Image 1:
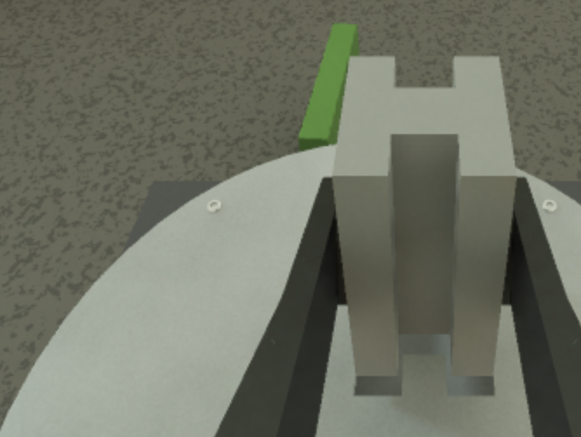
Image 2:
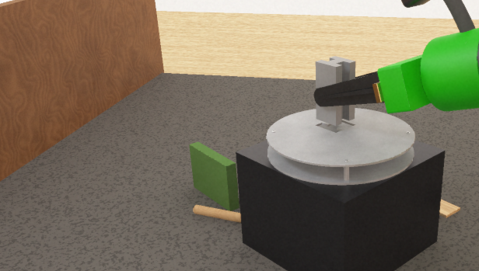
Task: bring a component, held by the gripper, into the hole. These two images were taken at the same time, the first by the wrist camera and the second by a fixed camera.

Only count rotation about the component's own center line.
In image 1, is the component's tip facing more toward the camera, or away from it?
away
